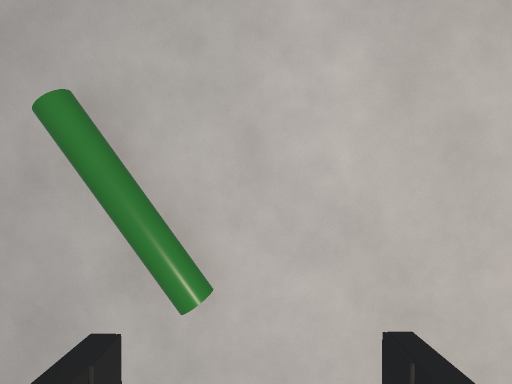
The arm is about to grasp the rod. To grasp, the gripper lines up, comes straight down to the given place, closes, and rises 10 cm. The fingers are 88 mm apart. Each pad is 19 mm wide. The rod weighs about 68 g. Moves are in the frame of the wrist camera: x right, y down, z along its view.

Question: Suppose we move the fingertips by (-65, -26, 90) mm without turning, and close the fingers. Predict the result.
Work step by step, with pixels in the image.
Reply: Open fingertips: (74, 242) and (219, 242)
Their height above the table: 20 mm
Way in: clear.
The fingers overlap it by 5 mm from their tips.
They meet a corner or a slope.
That's too steep for friction to hold.
Answer: It slips out of the fingers as they lift.

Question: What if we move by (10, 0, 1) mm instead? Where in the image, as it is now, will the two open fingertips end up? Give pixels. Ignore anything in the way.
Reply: (153, 359) and (411, 357)

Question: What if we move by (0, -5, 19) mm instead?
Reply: (140, 322) and (363, 321)

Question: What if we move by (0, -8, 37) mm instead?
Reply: (155, 300) and (350, 299)

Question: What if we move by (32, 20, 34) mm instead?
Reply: (225, 367) and (424, 365)

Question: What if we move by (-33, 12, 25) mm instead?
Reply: (65, 359) and (278, 357)

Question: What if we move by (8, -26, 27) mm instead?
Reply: (166, 264) and (376, 263)

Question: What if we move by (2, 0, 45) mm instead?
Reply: (163, 312) and (349, 311)
